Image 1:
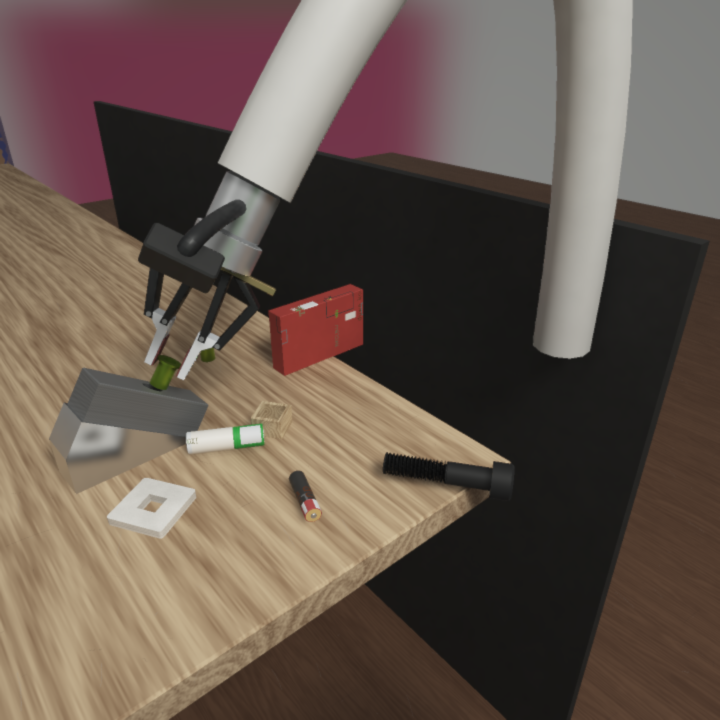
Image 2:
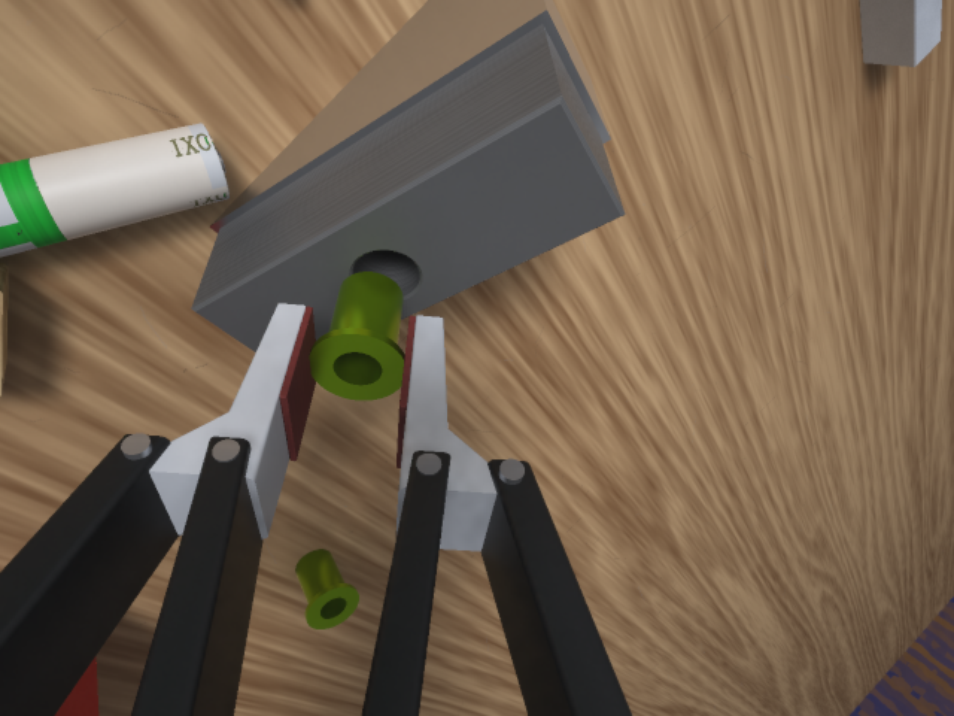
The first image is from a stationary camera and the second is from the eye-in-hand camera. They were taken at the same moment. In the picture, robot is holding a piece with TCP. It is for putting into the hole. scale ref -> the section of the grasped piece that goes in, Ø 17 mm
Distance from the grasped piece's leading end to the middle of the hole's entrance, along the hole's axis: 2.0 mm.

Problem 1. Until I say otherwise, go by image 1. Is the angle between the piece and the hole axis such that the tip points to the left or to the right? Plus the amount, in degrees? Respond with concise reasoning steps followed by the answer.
Tip at (158, 385)
20 mm back along its center line: (167, 366)
If it were straight, that would be at (166, 365)
The difference has a component of 0.9 px to the right
At about 1.13 px/mm, that's 0.9 / 1.13 = 0.8 mm
Its tail end leans asin(0.8 / 20) = 2° that way, so its tip points to the left
Answer: 2° left

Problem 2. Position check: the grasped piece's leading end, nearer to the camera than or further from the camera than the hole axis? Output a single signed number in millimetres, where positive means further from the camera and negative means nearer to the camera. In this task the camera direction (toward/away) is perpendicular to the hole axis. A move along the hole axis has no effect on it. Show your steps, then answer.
Image 1: tip at (158, 385), hole at (152, 386)
Image 2: tip at (371, 297), hole at (386, 277)
Let g be the gap along the axis, d the offset away from image 1's camera, and s the offset to the right in image 1
s ≈ 4.3 mm
In image 1 it looks 3.2 mm out along the axis: 0.97 g + 0.24 d = 3.2
In image 2 it looks 5.5 mm out along the axis: 0.7 g + 0.71 d + 0.1 s = 5.5
Solving: g = 2.0 mm, d = 5.1 mm
Answer: 5.1

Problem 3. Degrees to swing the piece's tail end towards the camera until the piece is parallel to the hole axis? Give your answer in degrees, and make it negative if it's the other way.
-6

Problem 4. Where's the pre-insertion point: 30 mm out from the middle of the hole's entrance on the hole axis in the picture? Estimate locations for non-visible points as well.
(165, 357)

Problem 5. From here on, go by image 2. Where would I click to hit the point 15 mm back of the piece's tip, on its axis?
(364, 336)

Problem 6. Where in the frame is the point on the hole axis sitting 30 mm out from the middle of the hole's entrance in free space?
(379, 368)

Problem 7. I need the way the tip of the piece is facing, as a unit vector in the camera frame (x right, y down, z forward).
[0.00, -0.70, 0.71]

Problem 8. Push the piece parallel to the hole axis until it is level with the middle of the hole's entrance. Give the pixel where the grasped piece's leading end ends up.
(371, 291)

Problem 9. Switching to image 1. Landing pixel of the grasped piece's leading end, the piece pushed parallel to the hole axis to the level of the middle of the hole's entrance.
(157, 387)

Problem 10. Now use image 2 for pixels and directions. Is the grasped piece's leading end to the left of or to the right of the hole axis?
Left

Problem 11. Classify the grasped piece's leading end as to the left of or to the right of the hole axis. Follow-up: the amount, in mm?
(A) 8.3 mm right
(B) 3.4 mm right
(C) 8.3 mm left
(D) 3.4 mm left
D

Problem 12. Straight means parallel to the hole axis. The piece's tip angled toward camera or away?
away
